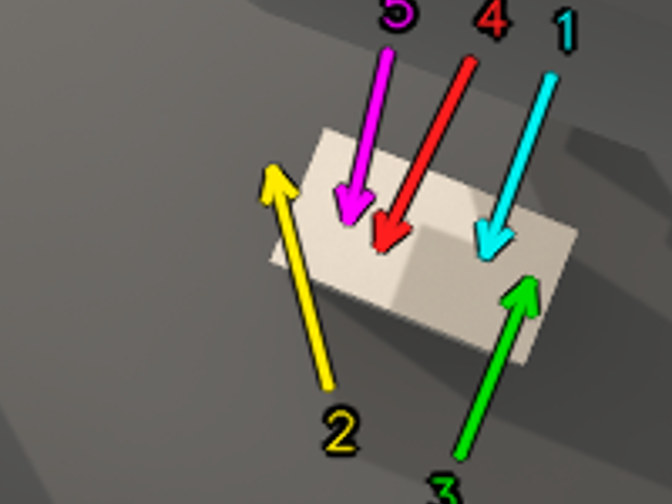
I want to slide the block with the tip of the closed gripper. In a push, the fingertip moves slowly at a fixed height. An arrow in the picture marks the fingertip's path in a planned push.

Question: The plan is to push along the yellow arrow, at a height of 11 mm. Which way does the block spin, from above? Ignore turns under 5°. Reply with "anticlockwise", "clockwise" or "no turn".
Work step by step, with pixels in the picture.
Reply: The push goes from [328, 386] to [273, 171].
In the picture, it goes mostly up.
The center of mass is at [422, 252].
The push's line passes left of the center of mass.
Pushing up, left of the center of mass, turns it clockwise.
Answer: clockwise
